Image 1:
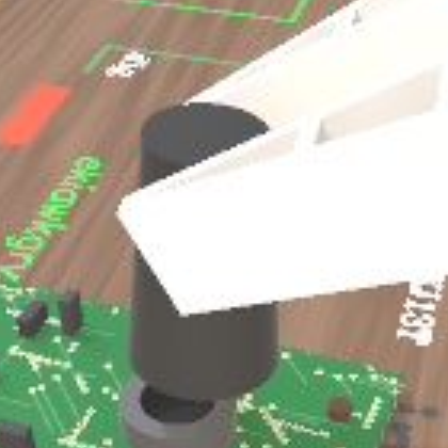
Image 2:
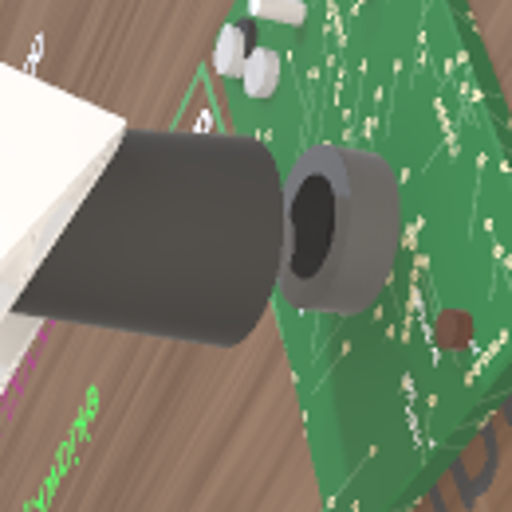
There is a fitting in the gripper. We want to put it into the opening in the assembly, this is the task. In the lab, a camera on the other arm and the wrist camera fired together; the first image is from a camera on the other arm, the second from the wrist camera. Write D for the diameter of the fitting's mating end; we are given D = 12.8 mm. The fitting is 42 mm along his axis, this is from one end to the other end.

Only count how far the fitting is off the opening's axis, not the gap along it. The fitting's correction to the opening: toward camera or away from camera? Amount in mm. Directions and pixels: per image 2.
Away from camera, 4 mm.
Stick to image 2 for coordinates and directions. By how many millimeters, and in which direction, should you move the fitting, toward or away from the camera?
4 mm away from the camera
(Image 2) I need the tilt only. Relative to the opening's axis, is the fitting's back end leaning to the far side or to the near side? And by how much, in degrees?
near side, 2 deg
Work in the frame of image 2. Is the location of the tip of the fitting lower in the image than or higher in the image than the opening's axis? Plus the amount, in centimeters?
lower, 0.3 cm
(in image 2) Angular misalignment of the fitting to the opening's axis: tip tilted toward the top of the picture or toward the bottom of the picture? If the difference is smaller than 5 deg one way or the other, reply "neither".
neither
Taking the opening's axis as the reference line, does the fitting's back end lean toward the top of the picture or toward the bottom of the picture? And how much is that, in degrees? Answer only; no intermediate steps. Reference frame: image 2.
down, 1 deg
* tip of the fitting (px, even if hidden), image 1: (203, 377)
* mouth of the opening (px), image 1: (177, 398)
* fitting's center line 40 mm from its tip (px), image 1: (206, 146)
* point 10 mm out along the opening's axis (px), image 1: (174, 351)
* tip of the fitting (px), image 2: (277, 245)
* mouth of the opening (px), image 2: (310, 226)
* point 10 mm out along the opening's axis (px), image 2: (232, 215)
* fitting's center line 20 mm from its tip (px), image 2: (109, 227)
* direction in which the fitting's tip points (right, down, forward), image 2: [0.76, 0.11, 0.64]
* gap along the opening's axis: 0.5 cm
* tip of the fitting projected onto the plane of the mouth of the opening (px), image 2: (320, 251)
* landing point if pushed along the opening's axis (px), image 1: (204, 402)
